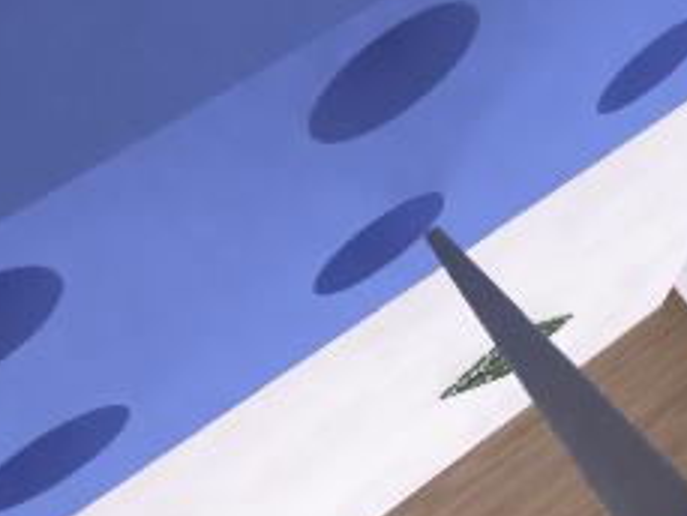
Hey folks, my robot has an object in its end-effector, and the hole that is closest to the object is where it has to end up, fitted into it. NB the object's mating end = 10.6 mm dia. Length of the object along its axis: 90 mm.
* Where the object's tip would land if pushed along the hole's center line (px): (417, 215)
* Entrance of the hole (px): (380, 244)
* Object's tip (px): (430, 231)
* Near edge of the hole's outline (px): (364, 227)
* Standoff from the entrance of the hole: 2 mm

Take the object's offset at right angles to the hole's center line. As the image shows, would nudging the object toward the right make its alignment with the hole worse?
Yes

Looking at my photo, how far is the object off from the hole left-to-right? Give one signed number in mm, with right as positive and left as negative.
+5 mm

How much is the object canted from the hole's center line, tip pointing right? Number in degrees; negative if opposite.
0.0
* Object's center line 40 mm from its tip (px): (652, 504)
